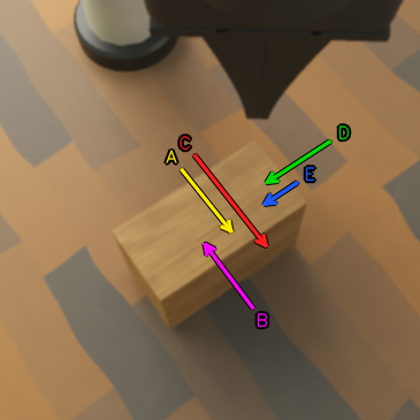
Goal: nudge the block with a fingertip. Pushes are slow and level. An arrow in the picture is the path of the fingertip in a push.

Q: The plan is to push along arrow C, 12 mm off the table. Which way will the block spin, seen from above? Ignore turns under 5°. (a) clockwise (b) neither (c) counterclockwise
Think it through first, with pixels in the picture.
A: The push goes from (194, 155) to (265, 245).
In the picture, it goes mostly down.
The center of mass is at (211, 238). Projected to the push's height, it's at (211, 250).
The push's line passes right of the center of mass.
Pushing down, right of the center of mass, turns it clockwise.
Answer: a
